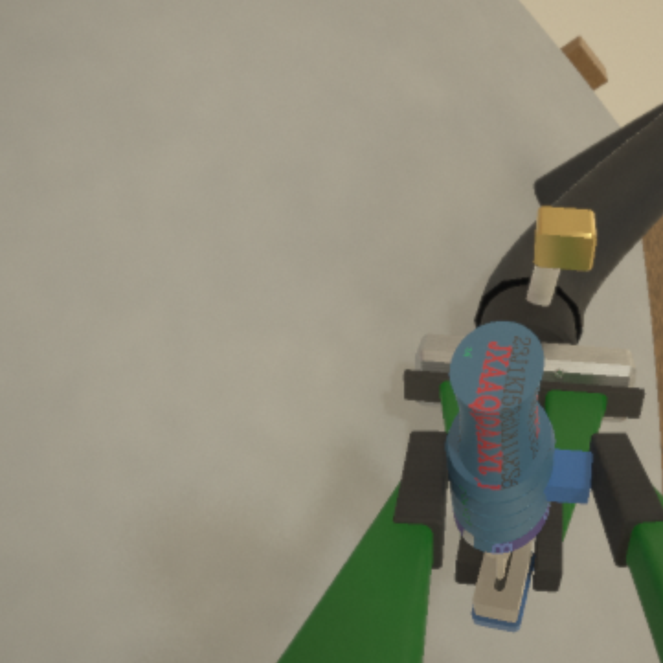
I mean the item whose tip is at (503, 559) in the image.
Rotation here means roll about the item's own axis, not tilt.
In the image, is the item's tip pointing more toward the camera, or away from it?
Away
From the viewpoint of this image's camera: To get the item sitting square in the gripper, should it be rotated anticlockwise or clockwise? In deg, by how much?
Anticlockwise, 10°
